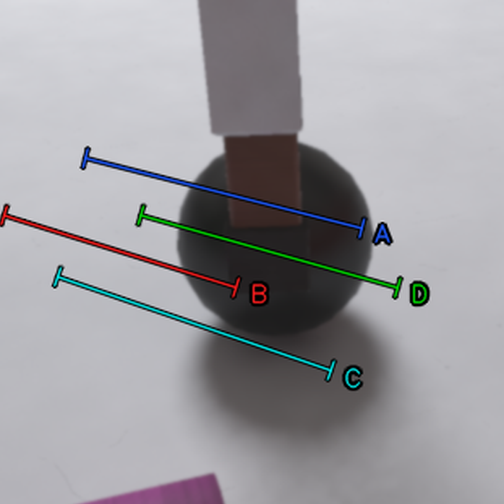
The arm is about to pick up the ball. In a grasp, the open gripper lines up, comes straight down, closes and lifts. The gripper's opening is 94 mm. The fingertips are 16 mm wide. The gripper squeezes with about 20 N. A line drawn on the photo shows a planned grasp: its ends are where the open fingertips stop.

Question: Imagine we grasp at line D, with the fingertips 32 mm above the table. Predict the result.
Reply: It's held firmly, and lifts cleanly.
